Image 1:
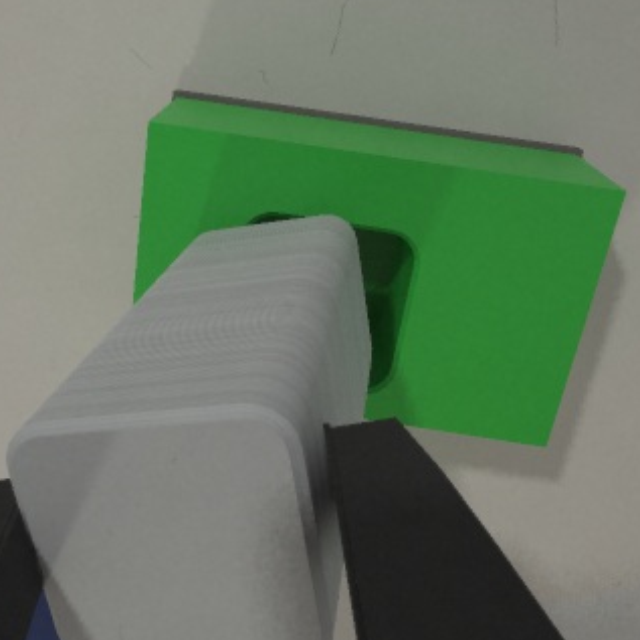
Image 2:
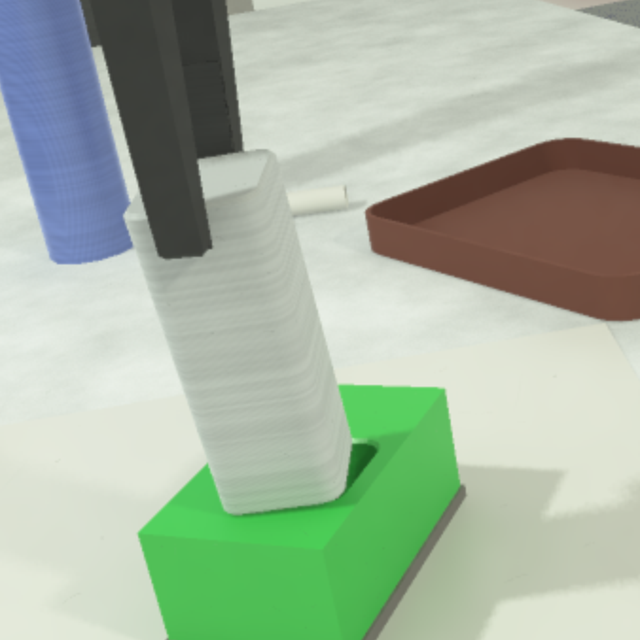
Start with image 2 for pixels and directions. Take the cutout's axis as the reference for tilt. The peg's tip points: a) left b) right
b

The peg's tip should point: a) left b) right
a

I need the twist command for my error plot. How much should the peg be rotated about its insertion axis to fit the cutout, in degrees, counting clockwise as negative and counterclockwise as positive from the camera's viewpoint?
-18°

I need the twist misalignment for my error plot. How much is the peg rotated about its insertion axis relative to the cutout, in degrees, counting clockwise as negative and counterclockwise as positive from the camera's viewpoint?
18°

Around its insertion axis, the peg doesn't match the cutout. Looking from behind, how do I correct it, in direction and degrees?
Clockwise by 18°

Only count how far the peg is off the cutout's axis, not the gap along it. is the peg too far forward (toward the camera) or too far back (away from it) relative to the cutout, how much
too far forward, 6 mm

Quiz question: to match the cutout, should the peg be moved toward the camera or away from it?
Away from it

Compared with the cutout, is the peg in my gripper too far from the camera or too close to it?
It's too close to the camera.

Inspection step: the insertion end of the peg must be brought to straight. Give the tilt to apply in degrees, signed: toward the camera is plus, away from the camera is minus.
5°

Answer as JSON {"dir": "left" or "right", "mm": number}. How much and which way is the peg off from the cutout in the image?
{"dir": "left", "mm": 4}

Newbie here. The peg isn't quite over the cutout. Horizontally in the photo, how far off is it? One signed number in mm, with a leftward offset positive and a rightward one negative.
+4 mm

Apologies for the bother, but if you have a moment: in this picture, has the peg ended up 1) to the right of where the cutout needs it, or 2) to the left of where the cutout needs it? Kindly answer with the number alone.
2
